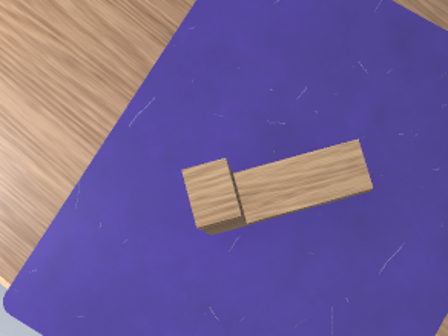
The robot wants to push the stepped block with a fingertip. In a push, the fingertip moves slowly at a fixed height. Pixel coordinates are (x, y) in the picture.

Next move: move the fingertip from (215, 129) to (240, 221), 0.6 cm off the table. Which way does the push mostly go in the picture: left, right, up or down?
down

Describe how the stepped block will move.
It slides, and turns counterclockwise by about 50° (seen from above).
